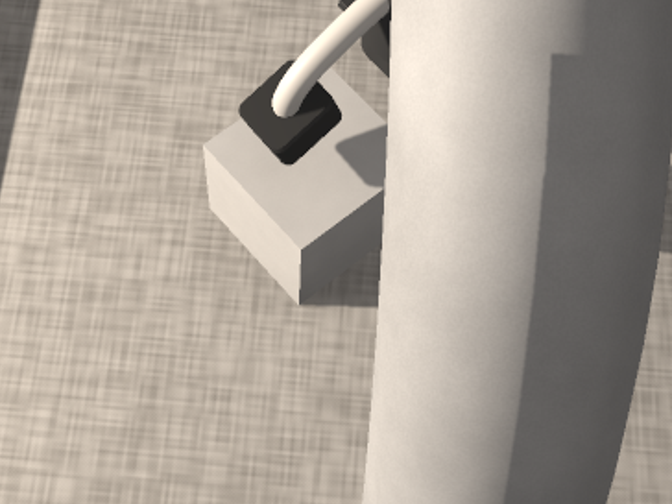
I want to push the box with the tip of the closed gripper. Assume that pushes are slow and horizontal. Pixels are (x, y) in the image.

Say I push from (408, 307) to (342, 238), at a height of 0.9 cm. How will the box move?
It slides along with almost no turn.
